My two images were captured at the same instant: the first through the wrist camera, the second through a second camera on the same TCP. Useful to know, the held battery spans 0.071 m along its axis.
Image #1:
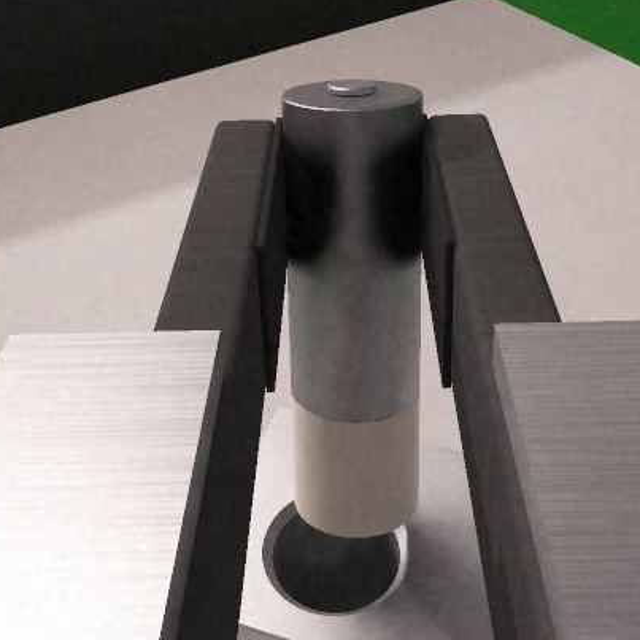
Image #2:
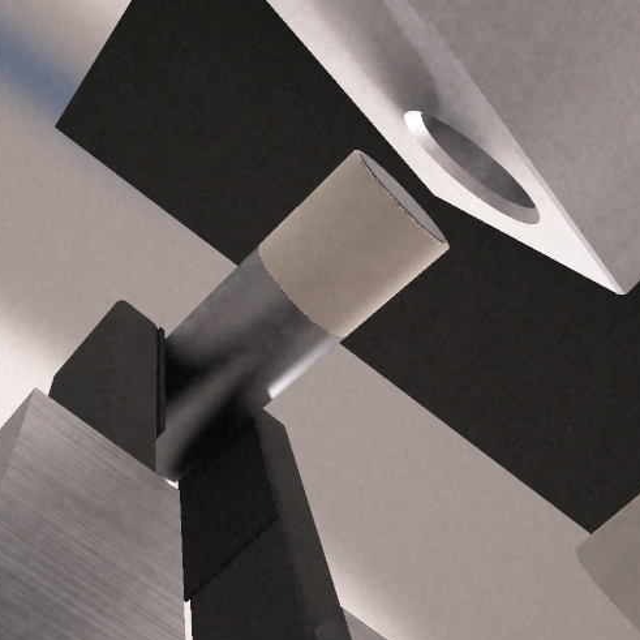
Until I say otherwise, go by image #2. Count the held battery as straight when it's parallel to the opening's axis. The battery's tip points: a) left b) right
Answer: b
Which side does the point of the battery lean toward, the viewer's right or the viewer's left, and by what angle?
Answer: The viewer's right, 5.8°
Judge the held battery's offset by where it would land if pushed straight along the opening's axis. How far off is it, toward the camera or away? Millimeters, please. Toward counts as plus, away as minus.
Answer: -1 mm
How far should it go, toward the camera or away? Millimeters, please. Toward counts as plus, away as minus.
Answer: +1 mm
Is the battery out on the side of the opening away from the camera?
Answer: Yes
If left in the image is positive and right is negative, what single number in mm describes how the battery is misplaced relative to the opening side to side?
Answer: +4 mm
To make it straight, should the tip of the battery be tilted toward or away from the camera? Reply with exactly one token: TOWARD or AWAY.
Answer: AWAY
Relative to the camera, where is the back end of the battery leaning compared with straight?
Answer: Away from the camera
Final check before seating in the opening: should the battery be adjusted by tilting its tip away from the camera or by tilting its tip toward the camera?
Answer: It should be adjusted by tilting its tip 13.7° away from the camera.
